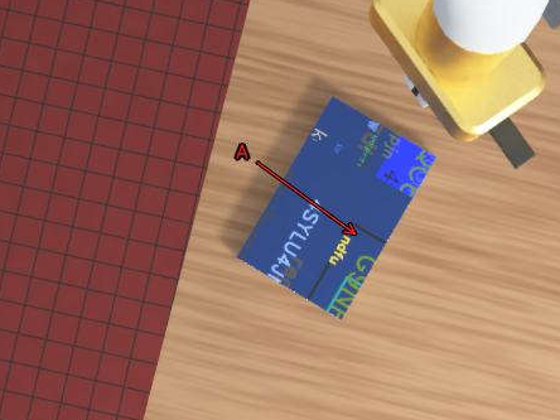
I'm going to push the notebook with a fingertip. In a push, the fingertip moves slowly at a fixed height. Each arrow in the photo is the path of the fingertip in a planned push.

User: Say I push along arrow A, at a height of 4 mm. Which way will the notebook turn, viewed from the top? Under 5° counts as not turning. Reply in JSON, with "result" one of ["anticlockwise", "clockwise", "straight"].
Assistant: {"result": "anticlockwise"}
